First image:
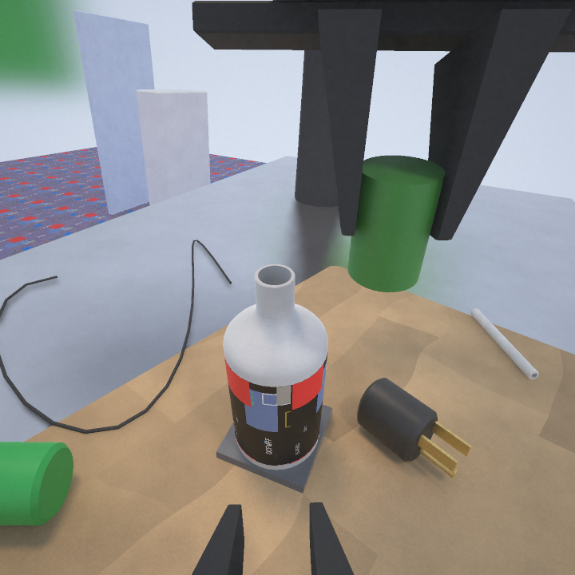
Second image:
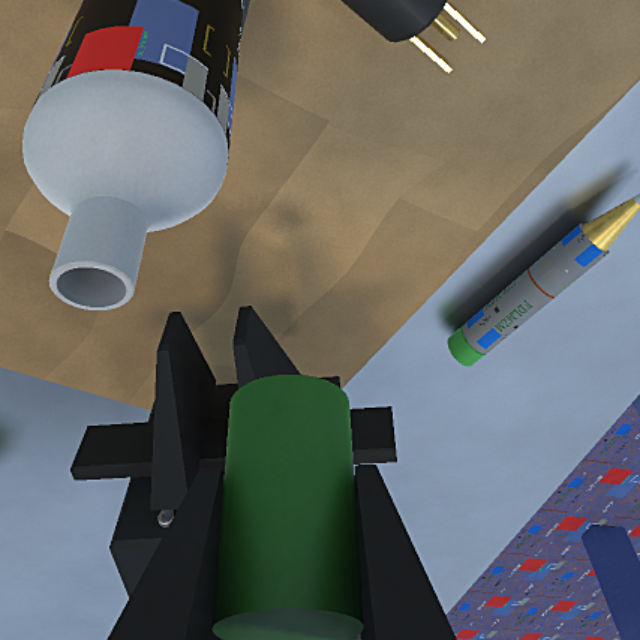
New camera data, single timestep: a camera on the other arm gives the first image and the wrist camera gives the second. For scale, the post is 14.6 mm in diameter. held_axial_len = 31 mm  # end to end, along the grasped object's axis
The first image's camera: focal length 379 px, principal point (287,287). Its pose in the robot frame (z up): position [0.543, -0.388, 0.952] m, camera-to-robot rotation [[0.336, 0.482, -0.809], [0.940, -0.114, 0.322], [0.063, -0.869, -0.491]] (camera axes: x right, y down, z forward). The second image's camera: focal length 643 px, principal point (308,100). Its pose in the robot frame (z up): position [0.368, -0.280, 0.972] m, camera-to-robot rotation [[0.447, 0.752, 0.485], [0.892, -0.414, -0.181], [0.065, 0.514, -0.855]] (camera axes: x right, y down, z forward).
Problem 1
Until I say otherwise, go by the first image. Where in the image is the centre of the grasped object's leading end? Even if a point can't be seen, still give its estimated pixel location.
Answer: (382,271)
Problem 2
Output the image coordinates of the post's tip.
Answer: (274,275)
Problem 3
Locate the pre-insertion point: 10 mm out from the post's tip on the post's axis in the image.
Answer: (274,251)
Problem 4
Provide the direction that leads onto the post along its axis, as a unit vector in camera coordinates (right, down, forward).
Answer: [-0.01, 0.79, 0.61]
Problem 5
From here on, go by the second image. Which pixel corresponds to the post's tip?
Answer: (91,288)
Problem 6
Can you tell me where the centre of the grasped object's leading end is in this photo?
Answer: (289,403)
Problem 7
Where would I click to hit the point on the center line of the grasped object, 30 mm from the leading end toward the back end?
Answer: (288,621)
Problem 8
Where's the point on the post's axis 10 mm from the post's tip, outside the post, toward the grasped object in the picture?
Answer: (77,340)
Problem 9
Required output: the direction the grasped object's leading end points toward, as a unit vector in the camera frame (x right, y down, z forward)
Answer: [-0.02, -0.63, 0.78]
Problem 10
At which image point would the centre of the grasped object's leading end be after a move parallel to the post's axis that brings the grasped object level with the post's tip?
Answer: (289,327)
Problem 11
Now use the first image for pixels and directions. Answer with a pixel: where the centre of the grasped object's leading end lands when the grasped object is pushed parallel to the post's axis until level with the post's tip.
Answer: (375,308)
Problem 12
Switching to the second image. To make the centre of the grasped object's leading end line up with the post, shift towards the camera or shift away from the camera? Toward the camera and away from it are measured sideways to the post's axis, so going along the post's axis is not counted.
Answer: towards
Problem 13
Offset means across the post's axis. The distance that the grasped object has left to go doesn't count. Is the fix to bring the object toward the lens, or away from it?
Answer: Toward the lens, 8 mm.
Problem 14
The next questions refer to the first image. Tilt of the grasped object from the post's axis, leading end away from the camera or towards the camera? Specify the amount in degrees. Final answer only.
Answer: 0°
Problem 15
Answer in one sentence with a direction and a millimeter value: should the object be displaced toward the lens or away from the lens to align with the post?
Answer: It should be displaced 14 mm away from the lens.
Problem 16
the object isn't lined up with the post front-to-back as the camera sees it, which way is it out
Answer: forward, toward the camera
